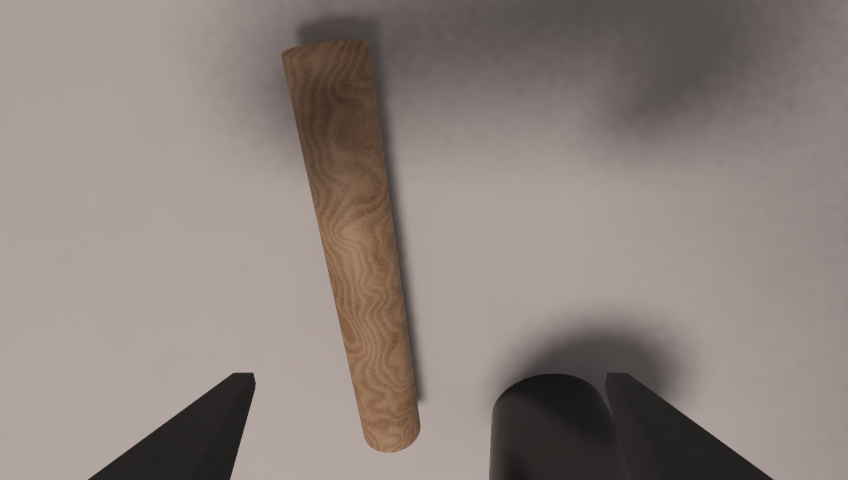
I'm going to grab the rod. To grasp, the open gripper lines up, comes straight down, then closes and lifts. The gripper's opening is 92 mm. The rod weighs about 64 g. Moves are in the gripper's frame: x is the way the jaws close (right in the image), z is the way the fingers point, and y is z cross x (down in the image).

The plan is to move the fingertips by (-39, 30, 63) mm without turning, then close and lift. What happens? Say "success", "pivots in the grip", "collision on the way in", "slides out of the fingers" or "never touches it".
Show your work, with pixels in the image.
Open fingertips: (215, 317) and (448, 317)
Their height above the table: 25 mm
Way in: clear.
The fingers overlap it by 3 mm from their tips.
They meet a corner or a slope.
That's too steep for friction to hold.
Answer: slides out of the fingers

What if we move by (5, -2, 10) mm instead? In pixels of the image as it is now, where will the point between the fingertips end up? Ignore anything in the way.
(446, 344)

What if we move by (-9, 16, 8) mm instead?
(399, 398)

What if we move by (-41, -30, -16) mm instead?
(230, 331)
